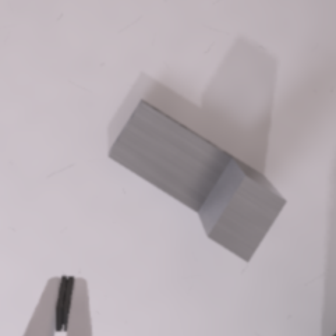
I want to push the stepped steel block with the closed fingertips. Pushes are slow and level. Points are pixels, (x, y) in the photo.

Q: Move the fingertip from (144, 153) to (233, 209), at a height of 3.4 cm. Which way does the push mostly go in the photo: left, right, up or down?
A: right

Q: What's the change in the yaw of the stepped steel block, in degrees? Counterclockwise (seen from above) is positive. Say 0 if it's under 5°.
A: 0
